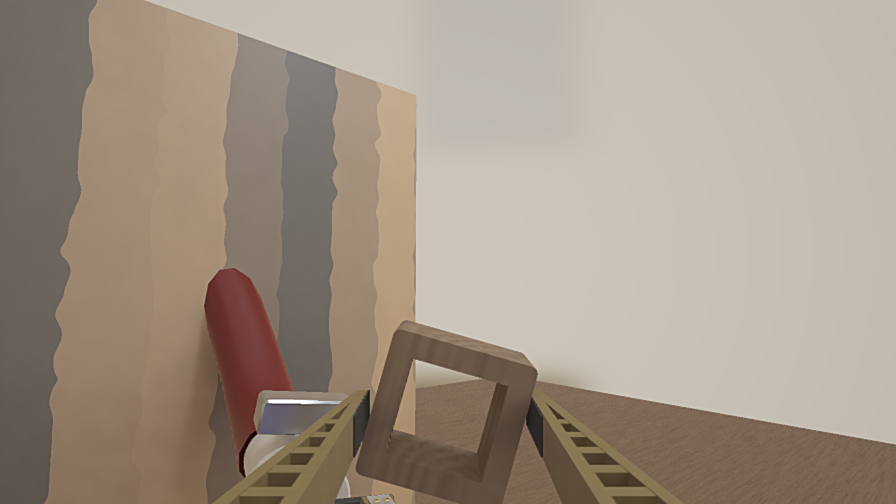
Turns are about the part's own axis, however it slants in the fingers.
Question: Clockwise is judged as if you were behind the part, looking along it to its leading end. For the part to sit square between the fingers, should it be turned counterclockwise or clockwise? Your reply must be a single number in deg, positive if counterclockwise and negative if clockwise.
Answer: 15.8
